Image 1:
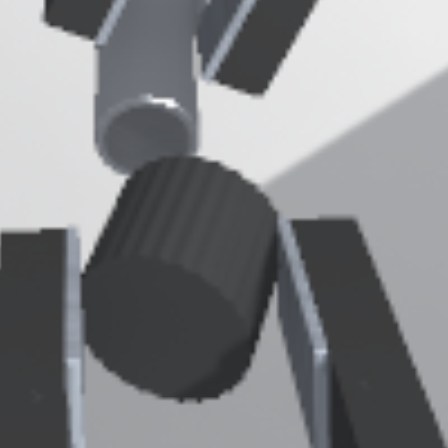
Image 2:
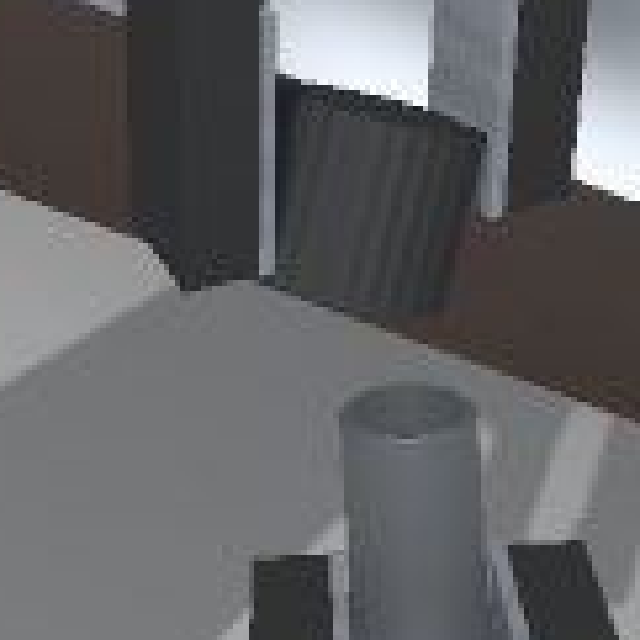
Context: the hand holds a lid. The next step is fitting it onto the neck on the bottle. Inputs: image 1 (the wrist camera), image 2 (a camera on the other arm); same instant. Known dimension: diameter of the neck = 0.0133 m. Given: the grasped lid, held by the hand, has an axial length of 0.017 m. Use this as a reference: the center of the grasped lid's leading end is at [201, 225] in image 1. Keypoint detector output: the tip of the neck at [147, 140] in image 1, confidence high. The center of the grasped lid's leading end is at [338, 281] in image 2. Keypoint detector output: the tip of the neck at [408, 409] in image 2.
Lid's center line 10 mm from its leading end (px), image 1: [177, 285]
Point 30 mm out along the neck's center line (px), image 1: [151, 330]
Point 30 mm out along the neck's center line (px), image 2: [391, 103]
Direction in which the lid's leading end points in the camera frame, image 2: [-0.23, 0.97, 0.08]
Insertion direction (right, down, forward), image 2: [0.07, 0.98, 0.17]
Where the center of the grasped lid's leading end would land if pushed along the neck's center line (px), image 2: [347, 420]
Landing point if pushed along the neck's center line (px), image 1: [195, 145]
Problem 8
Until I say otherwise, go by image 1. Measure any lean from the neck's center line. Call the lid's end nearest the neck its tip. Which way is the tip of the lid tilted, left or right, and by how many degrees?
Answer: Right, 18 degrees
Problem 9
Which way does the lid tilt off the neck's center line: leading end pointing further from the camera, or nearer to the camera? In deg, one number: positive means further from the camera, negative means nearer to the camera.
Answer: 2
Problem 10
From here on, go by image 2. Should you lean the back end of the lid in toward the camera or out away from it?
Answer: toward
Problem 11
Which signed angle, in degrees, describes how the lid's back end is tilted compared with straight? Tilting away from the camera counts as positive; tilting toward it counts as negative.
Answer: +6°
